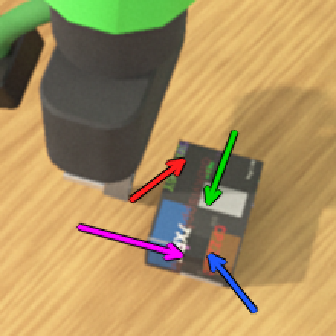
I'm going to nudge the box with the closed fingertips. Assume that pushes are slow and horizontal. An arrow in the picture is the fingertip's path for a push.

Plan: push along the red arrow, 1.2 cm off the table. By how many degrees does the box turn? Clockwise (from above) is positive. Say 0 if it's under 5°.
17
